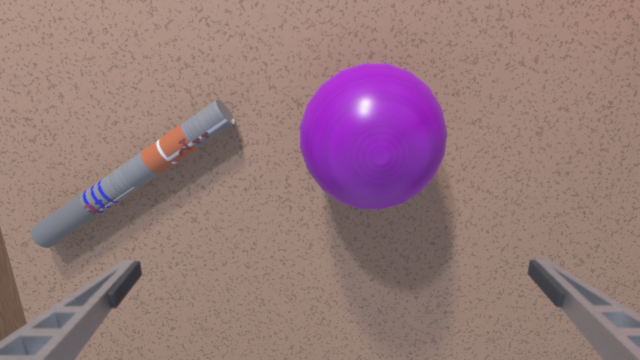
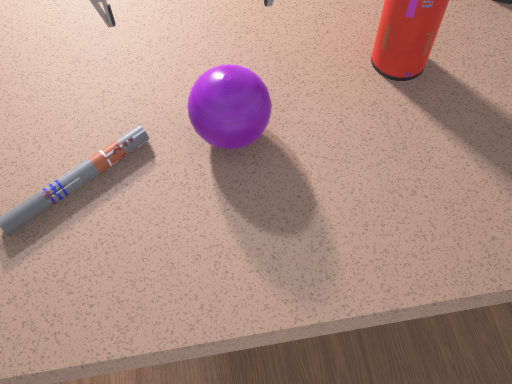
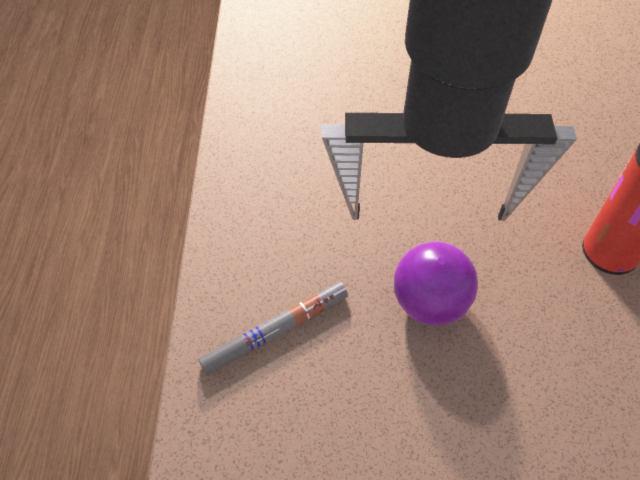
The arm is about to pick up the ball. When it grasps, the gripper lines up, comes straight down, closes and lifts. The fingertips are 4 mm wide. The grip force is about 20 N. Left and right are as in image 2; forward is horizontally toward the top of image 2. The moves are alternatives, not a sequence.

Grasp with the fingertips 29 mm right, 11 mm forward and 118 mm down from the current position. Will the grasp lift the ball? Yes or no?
Yes

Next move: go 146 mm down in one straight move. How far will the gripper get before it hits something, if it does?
About 89 mm

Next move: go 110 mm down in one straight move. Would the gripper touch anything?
Yes
